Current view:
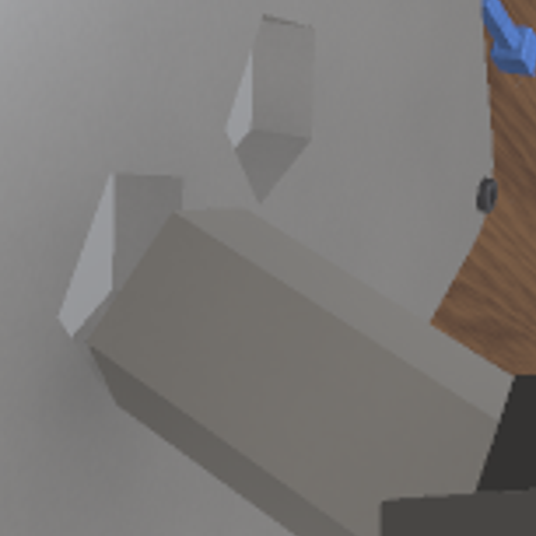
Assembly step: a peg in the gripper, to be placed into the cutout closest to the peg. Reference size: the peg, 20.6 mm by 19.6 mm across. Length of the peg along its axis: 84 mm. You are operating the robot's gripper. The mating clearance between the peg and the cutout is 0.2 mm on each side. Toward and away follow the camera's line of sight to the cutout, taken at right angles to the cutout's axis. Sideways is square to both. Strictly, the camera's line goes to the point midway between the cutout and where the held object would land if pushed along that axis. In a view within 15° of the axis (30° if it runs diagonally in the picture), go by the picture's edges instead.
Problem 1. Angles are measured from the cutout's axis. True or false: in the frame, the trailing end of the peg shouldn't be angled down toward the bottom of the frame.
True

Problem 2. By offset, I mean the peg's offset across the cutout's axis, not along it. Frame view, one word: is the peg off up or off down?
down
